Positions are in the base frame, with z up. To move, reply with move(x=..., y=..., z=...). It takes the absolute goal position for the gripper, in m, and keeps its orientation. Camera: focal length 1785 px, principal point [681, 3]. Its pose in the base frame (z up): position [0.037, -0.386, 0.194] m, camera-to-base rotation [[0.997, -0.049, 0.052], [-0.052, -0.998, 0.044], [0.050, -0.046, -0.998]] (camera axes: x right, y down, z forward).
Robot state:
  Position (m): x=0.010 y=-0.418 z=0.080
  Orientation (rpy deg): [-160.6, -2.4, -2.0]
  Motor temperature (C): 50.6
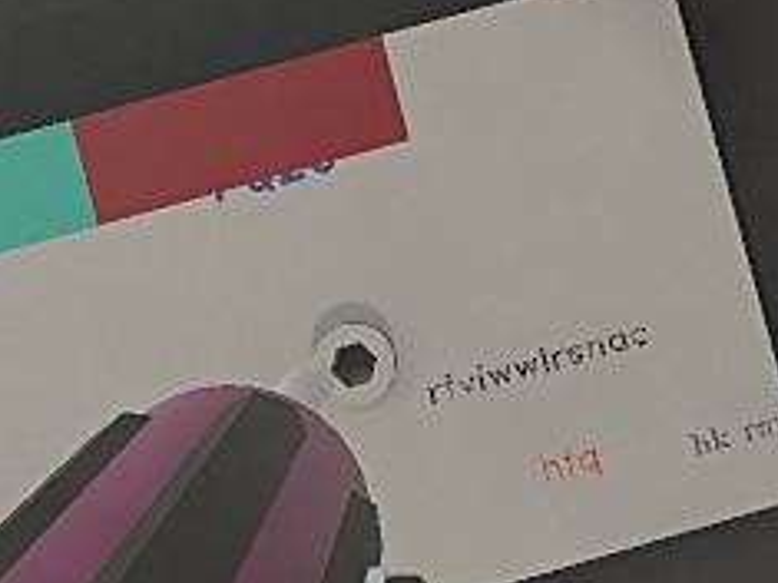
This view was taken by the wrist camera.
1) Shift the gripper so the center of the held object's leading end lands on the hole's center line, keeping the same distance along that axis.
move(x=0.011, y=-0.421, z=0.080)
